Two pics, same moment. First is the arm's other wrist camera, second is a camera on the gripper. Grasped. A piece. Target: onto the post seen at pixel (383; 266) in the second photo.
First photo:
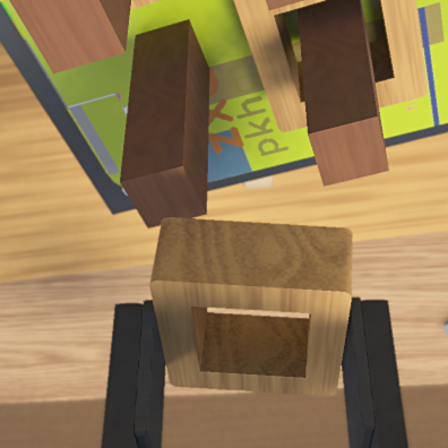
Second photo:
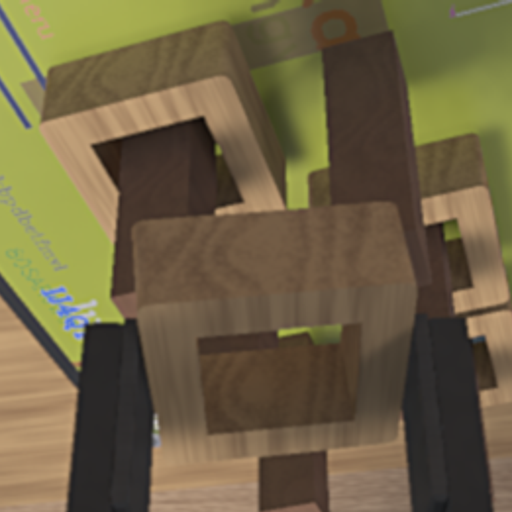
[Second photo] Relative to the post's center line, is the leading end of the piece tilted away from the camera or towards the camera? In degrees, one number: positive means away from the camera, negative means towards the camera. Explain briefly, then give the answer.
Leading end at [268, 300]
10 mm back along its center line: [277, 360]
If it were straight, that would be at [269, 362]
The difference has a component of 1.3 px towards the camera
At about 4.91 px/mm, that's 1.3 / 4.91 = 0.3 mm
Its rear end leans asin(0.3 / 10) = 2° that way, so its leading end points away from the camera
Final answer: 2

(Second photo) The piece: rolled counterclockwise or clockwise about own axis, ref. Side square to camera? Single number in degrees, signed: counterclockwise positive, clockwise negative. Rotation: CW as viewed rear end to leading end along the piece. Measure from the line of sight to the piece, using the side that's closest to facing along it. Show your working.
Across its leading end, its midline runs from [146, 311] to [388, 290]
Square to the camera, that would run from [147, 317] to [388, 284]
So it's rolled about 4° clockwise
Final answer: -4

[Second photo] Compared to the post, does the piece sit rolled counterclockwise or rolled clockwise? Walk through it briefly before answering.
Across its leading end, its midline runs from [146, 311] to [388, 290]
Matched to the post, that would run from [155, 334] to [385, 265]
So it's rolled about 17° clockwise
Final answer: Clockwise

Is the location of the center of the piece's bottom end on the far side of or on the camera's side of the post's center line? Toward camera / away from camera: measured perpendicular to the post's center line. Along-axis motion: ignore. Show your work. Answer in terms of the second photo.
The second photo: leading end at [268, 300], post at [383, 266]
The first photo: leading end at [257, 282], post at [164, 198]
Let g be the gap along the axis, d the offset away from the second photo's camera, and s the offset to the right in the second photo
s ≈ -15.9 mm
In the second photo it looks 2.8 mm out along the axis: 0.74 g + 0.67 d + 0.05 s = 2.8
In the first photo it looks 12.9 mm out along the axis: 0.69 g - 0.71 d + 0.16 s = 12.9
Solving: g = 13.1 mm, d = -9.1 mm
Final answer: Camera's side

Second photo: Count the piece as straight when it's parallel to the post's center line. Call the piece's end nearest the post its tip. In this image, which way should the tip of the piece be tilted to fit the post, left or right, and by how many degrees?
Right, 6 degrees
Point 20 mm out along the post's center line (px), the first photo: [159, 284]
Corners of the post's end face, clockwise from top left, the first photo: [119, 182], [182, 166], [207, 214], [147, 228]
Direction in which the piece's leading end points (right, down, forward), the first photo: [0.05, -0.87, 0.50]
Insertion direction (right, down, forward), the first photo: [-0.04, -0.85, 0.52]
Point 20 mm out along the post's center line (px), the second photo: [393, 379]
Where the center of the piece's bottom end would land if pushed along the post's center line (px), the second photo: [267, 227]
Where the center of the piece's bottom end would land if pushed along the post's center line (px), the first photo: [256, 230]

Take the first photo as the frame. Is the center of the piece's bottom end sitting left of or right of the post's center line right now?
Right

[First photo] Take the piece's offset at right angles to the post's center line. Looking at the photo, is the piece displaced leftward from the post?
No
